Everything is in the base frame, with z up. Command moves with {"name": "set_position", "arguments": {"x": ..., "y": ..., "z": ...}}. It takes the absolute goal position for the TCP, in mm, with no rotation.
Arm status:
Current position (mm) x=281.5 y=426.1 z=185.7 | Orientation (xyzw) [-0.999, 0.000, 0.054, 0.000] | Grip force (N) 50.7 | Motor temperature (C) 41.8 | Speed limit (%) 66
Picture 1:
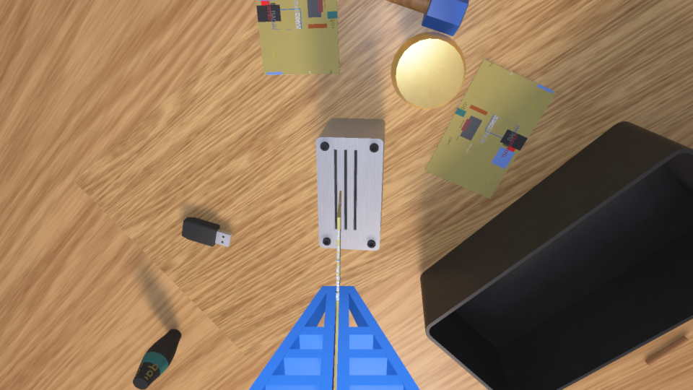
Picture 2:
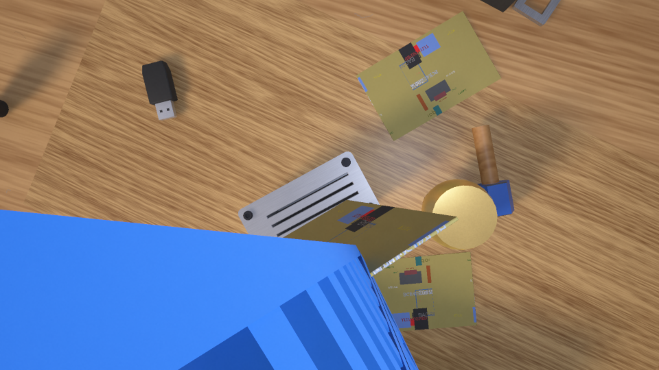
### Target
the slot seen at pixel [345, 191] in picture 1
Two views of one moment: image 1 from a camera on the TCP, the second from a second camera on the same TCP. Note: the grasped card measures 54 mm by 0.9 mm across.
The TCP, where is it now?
x=281.5 y=426.1 z=185.7

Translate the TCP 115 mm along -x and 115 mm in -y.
{"name": "set_position", "arguments": {"x": 166.5, "y": 311.1, "z": 185.7}}
